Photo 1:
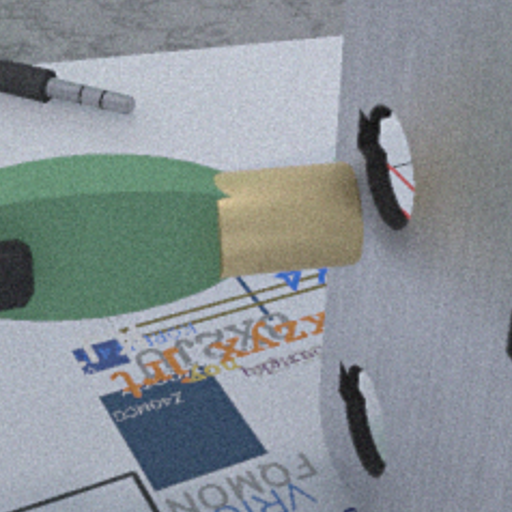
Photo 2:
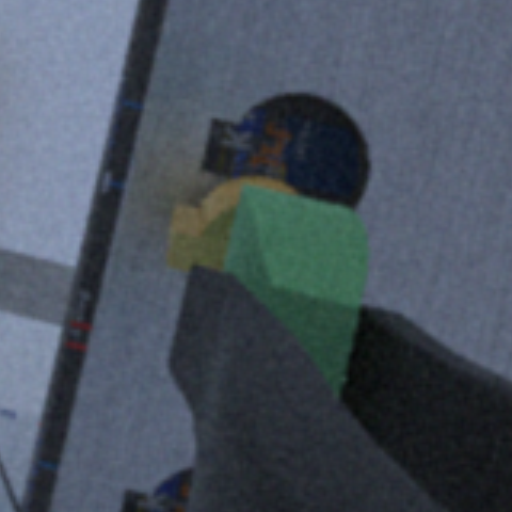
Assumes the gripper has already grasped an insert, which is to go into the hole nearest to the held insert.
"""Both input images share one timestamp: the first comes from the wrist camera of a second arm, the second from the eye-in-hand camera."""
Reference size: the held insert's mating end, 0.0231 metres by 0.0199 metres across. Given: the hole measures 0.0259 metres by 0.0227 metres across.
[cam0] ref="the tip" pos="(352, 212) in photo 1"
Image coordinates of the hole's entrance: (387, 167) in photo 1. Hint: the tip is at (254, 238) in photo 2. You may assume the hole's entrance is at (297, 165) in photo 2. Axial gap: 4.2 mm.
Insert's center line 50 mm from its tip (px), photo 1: (87, 237)
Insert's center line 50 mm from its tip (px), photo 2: (275, 313)
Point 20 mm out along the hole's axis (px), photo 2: (331, 183)
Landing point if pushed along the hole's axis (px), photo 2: (248, 233)
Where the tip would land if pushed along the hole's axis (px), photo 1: (372, 209)
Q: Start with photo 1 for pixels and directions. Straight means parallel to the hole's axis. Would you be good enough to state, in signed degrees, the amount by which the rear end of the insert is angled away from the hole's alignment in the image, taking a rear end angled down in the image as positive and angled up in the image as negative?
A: -4°
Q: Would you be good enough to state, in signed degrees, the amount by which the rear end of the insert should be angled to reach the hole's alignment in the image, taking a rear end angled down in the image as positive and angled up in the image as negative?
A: +4°
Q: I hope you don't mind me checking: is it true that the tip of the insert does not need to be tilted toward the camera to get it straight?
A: Yes
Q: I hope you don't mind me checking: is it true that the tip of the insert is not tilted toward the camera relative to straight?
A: No
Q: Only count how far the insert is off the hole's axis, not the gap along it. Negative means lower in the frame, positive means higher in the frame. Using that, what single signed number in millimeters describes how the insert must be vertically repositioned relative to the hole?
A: +7.4 mm
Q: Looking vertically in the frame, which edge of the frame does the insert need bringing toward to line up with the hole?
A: The top edge
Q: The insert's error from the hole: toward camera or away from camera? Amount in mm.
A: Away from camera, 11.4 mm.
